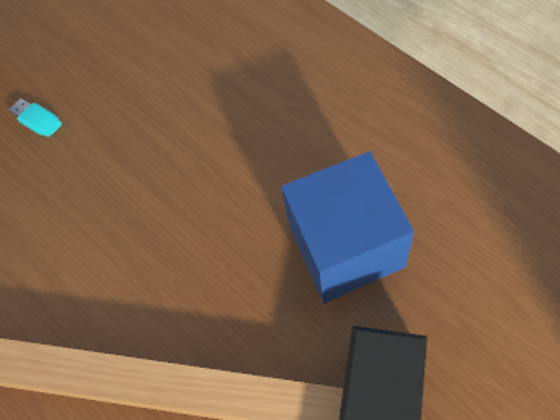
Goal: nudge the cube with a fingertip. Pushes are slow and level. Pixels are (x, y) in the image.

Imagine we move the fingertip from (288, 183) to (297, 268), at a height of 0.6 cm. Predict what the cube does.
It slides, and turns counterclockwise by about 60° (seen from above).
